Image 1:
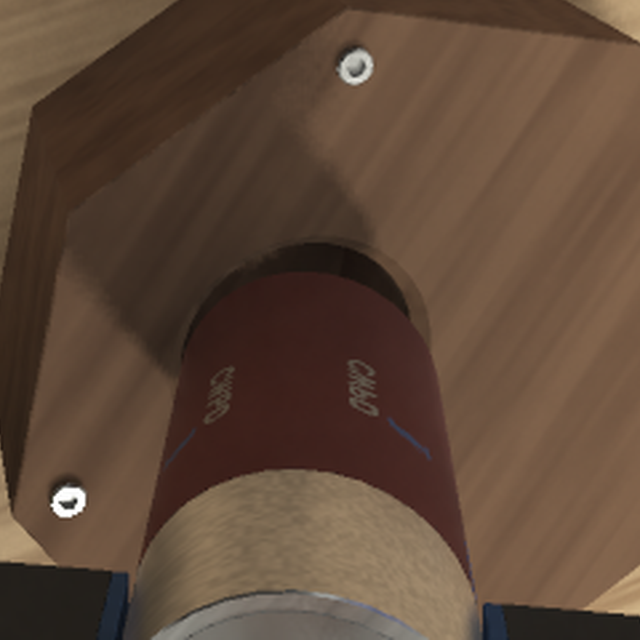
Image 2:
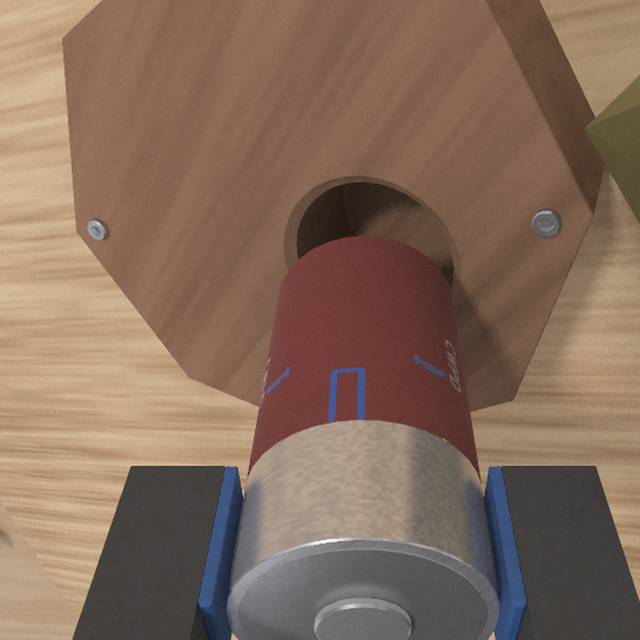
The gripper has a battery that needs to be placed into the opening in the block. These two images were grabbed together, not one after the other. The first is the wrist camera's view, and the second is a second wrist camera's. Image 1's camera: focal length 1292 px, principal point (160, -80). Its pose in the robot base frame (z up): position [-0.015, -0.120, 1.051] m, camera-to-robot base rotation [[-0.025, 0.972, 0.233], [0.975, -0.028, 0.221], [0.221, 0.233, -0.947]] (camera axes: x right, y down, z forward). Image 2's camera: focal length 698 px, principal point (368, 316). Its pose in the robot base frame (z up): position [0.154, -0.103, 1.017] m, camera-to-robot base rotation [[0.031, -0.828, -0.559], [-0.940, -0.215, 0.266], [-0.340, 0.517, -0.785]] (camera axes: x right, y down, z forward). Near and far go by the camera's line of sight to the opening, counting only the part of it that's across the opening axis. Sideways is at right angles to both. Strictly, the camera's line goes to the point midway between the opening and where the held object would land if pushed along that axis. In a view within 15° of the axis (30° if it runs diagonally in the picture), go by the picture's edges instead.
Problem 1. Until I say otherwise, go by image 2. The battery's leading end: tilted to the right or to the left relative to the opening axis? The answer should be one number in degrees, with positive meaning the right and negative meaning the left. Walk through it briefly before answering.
Leading end at (364, 309)
50 mm back along its center line: (363, 541)
If it were straight, that would be at (234, 502)
The difference has a component of 126.9 px to the right
At about 7.54 px/mm, that's 126.9 / 7.54 = 16.8 mm
Its tail end leans asin(16.8 / 50) = 20° that way, so its leading end points to the left
Answer: -20
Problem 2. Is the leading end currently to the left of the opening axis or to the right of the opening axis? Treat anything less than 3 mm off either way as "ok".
right
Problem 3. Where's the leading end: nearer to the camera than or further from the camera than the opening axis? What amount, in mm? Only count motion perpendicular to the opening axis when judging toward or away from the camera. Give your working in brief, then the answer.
Image 2: leading end at (364, 309), opening at (369, 265)
Image 1: leading end at (308, 392), opening at (302, 361)
Let g be the gap along the axis, d the offset away from image 2's camera, and s the offset to the right in image 2
s ≈ 4.3 mm
In image 2 it looks 7.1 mm out along the axis: 0.57 g + 0.82 d - 0.02 s = 7.1
In image 1 it looks 3.4 mm out along the axis: 0.61 g - 0.43 d - 0.67 s = 3.4
Solving: g = 11.1 mm, d = 1.1 mm
Answer: 1.1 mm further
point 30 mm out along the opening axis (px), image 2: (307, 349)
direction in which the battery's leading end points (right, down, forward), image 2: [0.00, -0.62, 0.79]
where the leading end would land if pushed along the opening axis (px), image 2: (383, 281)
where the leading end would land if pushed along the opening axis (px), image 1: (281, 345)
